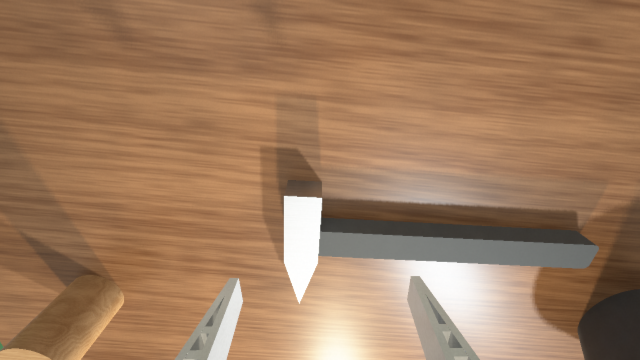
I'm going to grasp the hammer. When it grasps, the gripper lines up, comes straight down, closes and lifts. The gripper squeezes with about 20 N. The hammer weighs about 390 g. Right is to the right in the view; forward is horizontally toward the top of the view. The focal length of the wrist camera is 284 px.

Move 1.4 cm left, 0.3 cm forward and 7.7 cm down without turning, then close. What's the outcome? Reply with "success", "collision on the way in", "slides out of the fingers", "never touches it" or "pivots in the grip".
success

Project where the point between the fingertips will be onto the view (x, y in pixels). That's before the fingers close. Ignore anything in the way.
(303, 197)

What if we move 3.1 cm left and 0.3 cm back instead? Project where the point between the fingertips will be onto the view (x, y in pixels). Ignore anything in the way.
(253, 293)

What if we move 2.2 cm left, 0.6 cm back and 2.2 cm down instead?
(281, 263)
